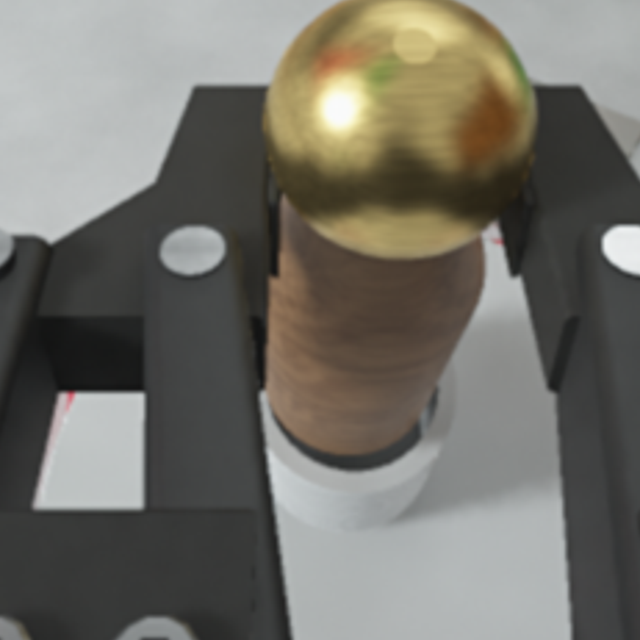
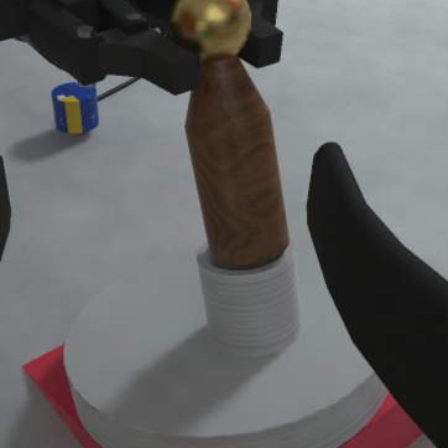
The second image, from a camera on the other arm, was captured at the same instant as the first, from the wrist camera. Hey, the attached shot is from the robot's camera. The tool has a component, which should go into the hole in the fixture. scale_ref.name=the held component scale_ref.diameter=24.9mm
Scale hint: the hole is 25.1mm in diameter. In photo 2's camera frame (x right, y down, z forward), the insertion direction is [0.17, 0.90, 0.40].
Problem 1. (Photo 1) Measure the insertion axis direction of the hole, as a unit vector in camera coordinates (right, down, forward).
[-0.01, 0.56, 0.83]

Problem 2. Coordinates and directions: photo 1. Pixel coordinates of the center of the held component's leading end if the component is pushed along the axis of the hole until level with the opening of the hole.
(346, 369)

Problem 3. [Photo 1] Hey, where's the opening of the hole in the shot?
(352, 381)

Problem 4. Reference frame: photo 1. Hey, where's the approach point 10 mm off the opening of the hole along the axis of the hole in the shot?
(355, 358)

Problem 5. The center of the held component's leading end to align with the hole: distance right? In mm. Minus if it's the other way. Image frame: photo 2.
-1.7

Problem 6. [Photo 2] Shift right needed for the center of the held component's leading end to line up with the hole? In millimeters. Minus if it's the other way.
-1.7

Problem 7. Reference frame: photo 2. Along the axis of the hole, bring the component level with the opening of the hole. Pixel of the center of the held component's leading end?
(250, 251)

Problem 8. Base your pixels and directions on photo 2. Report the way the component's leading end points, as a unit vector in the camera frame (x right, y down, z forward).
[0.20, 0.91, 0.37]

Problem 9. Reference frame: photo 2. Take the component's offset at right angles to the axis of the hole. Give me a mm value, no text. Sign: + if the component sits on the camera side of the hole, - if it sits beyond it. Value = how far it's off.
1.0

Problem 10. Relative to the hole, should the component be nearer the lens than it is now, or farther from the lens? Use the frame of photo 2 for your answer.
Farther

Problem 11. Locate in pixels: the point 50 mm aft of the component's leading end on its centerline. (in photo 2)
(221, 89)

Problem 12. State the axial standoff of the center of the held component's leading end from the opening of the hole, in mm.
1.6 mm

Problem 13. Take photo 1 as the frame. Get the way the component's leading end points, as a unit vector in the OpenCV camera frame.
[-0.02, 0.53, 0.85]

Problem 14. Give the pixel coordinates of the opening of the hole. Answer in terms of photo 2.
(244, 250)

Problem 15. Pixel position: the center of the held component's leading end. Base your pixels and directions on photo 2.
(249, 246)

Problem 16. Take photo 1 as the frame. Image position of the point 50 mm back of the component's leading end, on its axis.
(378, 219)

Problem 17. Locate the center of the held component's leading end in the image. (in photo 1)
(347, 366)

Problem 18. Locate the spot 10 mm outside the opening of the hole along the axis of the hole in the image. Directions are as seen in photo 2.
(240, 221)

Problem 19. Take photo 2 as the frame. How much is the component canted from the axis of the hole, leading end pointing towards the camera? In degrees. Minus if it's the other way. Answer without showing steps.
1

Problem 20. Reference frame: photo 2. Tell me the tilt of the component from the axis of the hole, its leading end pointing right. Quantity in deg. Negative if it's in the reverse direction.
2

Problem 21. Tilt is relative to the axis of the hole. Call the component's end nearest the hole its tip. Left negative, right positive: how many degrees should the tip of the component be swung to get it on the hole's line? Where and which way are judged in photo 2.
-2°
